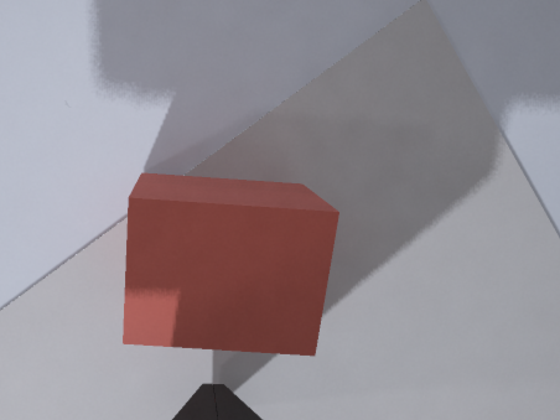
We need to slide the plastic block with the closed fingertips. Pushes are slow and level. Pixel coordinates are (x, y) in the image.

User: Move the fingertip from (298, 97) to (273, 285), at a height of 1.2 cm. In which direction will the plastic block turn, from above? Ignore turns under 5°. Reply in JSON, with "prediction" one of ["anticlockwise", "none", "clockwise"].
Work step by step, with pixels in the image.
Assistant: In the image, it goes mostly down.
The center of mass is at (220, 256).
The push's line passes right of the center of mass.
Pushing down, right of the center of mass, turns it clockwise.
Answer: {"prediction": "clockwise"}
